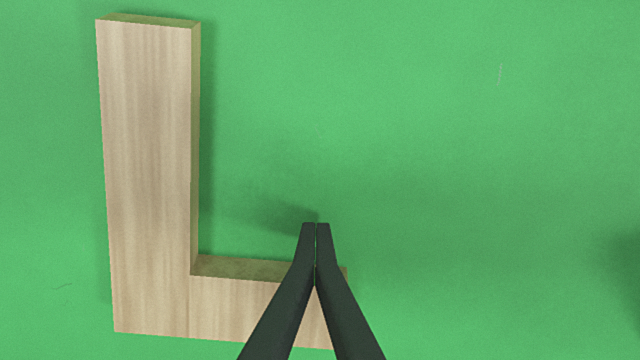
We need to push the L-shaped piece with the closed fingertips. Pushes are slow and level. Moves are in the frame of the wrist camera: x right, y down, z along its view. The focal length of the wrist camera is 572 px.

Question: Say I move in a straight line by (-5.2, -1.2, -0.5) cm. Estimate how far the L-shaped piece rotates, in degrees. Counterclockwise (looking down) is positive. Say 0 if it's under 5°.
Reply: 6
